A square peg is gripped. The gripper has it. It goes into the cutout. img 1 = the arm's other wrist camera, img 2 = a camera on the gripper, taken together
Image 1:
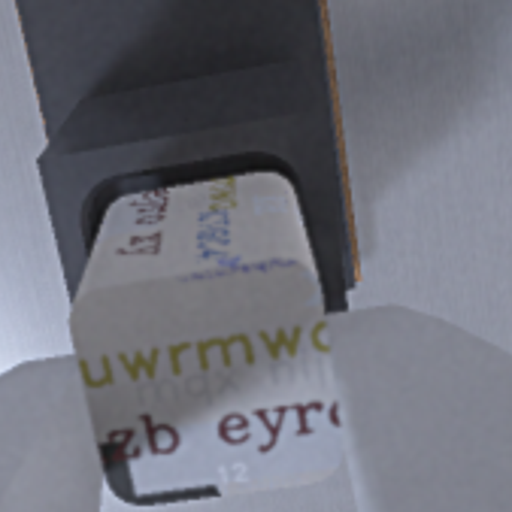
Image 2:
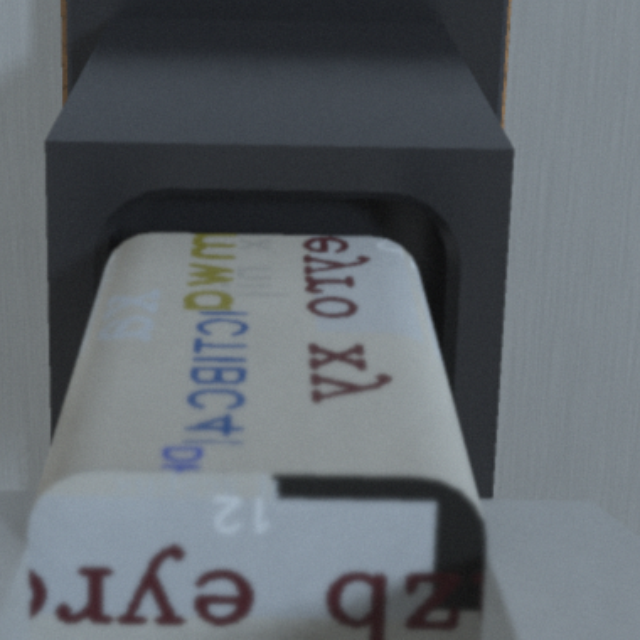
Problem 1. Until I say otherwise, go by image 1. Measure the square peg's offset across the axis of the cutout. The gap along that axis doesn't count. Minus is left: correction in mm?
-1.2 mm
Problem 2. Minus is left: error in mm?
1.2 mm
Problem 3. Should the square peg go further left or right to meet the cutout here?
left
